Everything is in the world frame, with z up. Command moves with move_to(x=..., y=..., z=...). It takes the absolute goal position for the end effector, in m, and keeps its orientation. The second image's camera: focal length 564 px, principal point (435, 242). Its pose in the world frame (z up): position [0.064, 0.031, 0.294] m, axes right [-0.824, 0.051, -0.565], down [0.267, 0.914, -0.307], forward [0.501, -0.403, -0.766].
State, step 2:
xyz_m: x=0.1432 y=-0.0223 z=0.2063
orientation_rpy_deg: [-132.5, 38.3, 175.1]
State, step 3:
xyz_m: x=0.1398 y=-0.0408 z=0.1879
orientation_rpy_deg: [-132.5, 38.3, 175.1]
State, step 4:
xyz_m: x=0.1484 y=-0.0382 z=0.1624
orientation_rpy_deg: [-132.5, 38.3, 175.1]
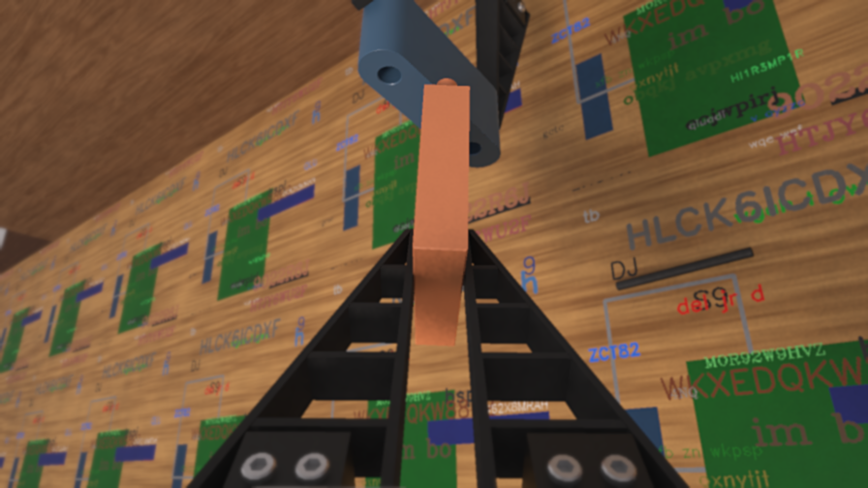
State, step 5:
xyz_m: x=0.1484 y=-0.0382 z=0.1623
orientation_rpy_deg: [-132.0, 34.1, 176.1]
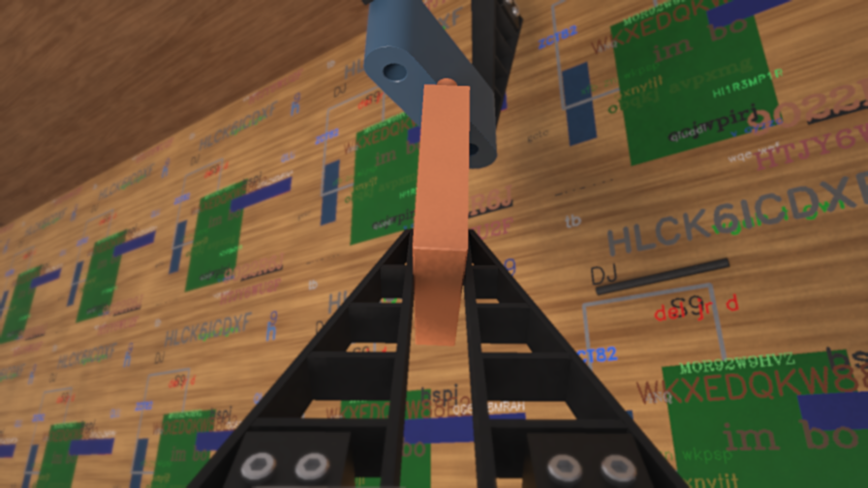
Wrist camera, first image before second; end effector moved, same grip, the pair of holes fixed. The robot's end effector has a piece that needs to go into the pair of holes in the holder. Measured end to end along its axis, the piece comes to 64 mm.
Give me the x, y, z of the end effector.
x=0.1484 y=-0.0382 z=0.1623
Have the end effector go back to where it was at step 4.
move_to(x=0.1484, y=-0.0382, z=0.1624)
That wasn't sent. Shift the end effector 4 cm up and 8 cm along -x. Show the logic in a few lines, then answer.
Now at x=0.1484 y=-0.0382 z=0.1623
Move by x=-0.0800 y=0.0000 z=0.0400
x: 0.1484 - 0.0800 = 0.0684
y: -0.0382 + 0.0000 = -0.0382
z: 0.1623 + 0.0400 = 0.2023
Final answer: move_to(x=0.0684, y=-0.0382, z=0.2023)
